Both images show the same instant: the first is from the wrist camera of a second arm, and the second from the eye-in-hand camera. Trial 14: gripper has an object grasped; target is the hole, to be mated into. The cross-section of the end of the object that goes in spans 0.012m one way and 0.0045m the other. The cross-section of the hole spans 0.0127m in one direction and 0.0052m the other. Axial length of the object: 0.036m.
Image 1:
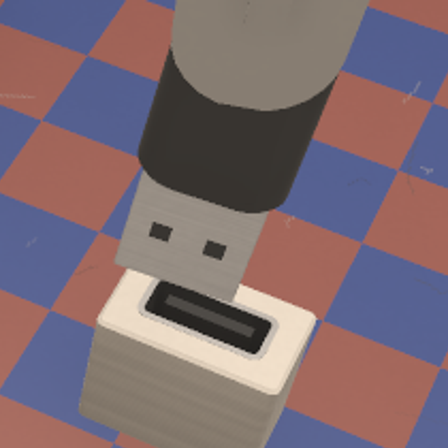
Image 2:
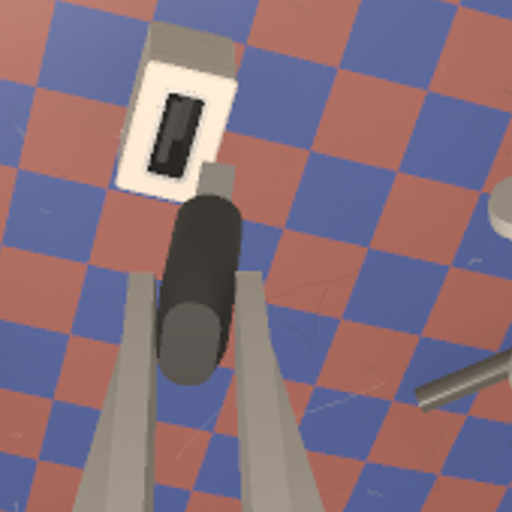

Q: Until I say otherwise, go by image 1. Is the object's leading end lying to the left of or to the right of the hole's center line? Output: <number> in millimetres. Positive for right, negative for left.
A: -4.2

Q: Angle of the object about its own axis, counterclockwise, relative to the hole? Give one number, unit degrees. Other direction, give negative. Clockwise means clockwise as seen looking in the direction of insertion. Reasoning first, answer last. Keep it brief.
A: Across its tip, its midline runs from (118, 250) to (236, 290)
Matched to the hole, that would run from (120, 245) to (233, 295)
So it's rolled about 8° counterclockwise
Answer: +8

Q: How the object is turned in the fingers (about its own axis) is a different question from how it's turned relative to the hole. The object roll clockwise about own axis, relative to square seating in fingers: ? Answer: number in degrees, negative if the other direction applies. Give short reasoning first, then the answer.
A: Across its tip, its midline runs from (118, 250) to (236, 290)
Square in the fingers, that would run from (116, 255) to (237, 285)
So it's rolled about 8° clockwise
Answer: +8

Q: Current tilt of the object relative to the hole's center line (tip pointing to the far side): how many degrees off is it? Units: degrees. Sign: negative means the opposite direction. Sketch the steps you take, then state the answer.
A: If it were straight, the object would be seen about 44° from end-on
It's seen about 50° from end-on
Its tail end leans 50 - 44 = 6° to the far side, so its tip points to the near side
Answer: -6

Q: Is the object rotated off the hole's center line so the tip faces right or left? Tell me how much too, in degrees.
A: left, 4°

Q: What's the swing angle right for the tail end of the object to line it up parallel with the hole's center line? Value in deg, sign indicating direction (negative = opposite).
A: -4

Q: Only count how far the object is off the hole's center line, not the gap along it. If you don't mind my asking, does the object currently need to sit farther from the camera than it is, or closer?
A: farther
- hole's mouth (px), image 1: (207, 316)
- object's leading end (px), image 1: (176, 270)
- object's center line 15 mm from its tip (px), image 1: (220, 149)
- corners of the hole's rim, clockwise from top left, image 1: (161, 277), (273, 322), (256, 356), (142, 310)
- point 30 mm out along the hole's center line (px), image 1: (273, 93)
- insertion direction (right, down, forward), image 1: [-0.03, 0.57, 0.82]
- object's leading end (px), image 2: (213, 203)
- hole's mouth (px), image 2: (175, 136)
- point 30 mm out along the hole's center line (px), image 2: (173, 249)
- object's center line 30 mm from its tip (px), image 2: (194, 317)
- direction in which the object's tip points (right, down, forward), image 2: [0.09, -0.42, 0.90]
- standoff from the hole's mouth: 10.9 mm
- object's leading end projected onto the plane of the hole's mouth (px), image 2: (211, 165)
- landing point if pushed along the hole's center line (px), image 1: (157, 343)

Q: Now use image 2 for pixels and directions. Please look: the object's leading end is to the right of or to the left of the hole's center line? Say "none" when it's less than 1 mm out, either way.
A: right
